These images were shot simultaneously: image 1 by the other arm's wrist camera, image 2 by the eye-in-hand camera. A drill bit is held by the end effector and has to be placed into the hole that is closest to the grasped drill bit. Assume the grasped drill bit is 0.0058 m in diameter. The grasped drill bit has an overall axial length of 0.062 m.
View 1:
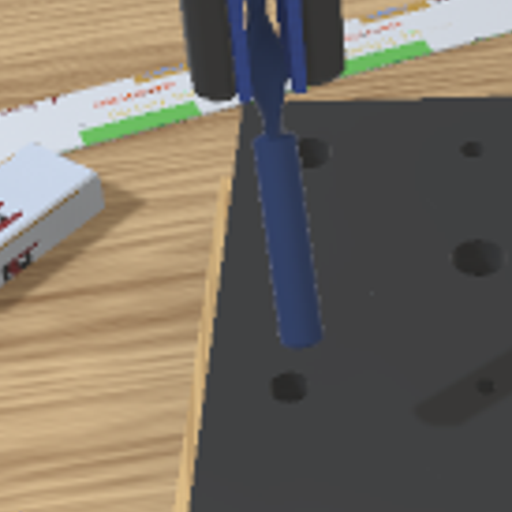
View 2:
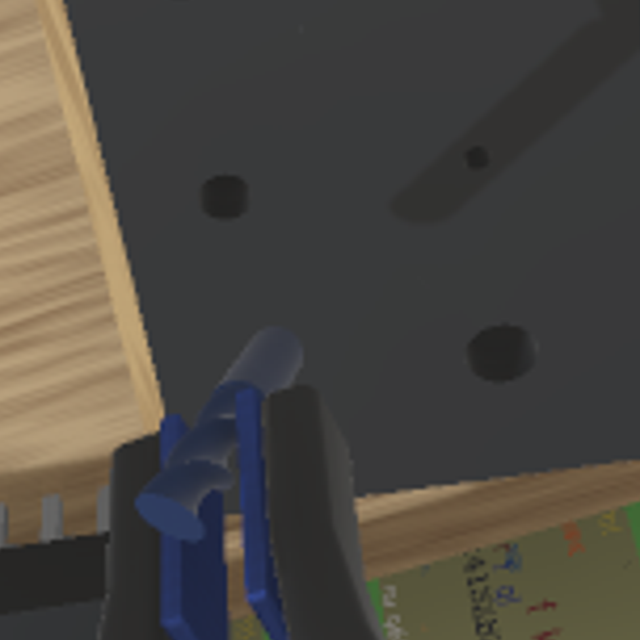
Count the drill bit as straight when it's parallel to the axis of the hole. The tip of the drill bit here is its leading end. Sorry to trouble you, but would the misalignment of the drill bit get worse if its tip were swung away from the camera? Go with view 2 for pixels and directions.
Yes

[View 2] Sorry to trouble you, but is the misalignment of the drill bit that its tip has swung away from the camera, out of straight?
Yes

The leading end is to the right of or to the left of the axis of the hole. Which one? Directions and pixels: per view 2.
Right

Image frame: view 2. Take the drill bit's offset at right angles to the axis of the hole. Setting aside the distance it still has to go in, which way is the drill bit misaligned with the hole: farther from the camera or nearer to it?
Farther

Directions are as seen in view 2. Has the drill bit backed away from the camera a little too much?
Yes

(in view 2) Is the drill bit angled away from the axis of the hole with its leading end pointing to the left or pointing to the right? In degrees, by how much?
Right, 9 degrees
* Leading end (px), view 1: (302, 343)
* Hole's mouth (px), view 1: (289, 387)
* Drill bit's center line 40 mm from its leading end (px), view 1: (261, 41)
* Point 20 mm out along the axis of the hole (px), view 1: (279, 281)
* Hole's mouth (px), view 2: (225, 197)
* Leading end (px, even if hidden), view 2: (276, 352)
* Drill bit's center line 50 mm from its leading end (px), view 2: (197, 474)
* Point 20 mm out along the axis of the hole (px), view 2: (231, 308)
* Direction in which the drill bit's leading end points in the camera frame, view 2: [0.21, -0.08, 0.98]
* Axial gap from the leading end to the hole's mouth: 17.0 mm
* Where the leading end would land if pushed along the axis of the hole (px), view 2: (268, 256)
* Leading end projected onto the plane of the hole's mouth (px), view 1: (310, 433)

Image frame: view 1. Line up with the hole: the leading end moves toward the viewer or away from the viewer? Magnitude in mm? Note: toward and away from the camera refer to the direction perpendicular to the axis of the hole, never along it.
Away, 9.2 mm

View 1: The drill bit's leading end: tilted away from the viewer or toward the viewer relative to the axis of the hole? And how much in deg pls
Toward, 29 degrees

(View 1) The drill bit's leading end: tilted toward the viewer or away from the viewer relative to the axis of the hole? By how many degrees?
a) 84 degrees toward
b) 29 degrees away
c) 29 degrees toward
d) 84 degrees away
c
